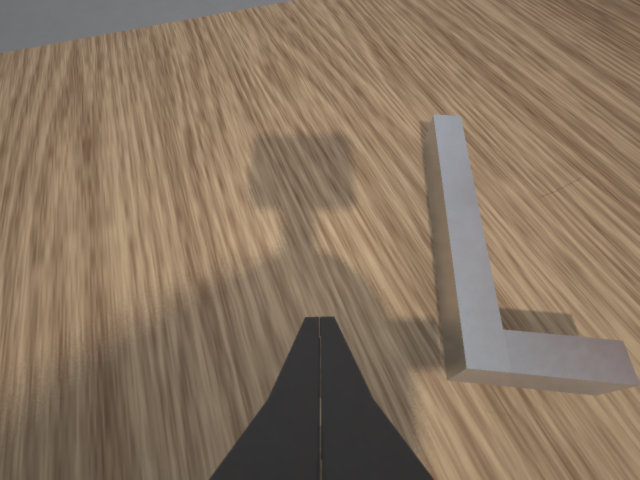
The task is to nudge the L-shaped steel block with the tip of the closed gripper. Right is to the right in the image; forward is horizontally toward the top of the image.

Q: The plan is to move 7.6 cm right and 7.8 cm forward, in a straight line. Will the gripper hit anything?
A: Yes.

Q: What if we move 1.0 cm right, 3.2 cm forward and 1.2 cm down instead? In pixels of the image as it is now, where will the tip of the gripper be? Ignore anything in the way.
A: (340, 270)

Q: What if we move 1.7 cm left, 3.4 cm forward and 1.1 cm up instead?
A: (278, 239)
